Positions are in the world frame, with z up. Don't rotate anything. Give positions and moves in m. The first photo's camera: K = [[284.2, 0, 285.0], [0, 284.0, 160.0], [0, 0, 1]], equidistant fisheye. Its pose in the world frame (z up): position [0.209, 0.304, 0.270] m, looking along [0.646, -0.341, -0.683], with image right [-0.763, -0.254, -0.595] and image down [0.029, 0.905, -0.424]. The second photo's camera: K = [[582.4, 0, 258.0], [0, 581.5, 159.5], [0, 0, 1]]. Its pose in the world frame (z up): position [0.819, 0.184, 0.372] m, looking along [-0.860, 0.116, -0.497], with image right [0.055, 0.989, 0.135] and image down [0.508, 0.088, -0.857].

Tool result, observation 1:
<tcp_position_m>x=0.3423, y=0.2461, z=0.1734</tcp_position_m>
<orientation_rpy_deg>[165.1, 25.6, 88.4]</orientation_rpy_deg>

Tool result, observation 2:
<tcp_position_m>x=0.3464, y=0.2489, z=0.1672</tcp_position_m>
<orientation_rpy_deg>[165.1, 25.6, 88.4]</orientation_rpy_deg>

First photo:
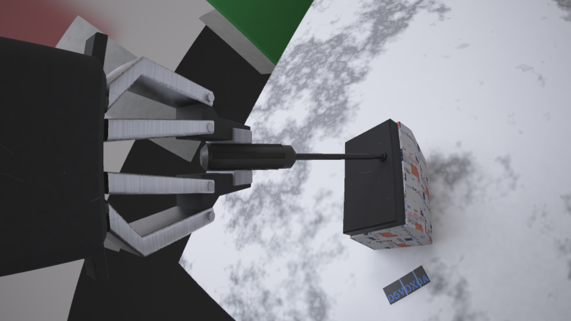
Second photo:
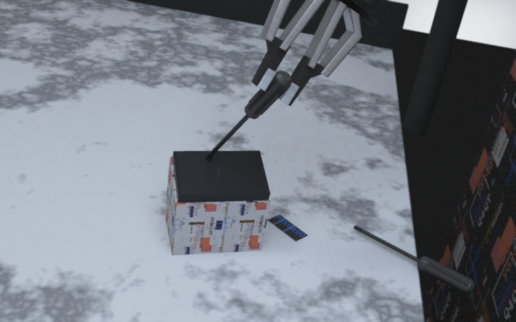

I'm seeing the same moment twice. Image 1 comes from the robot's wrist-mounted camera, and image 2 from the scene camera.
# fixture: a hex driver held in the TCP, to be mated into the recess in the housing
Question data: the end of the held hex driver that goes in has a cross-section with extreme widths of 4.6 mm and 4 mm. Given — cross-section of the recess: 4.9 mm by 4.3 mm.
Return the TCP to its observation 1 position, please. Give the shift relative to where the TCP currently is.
x=-0.0041, y=-0.0028, z=0.0062
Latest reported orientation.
[165.1, 25.6, 88.4]
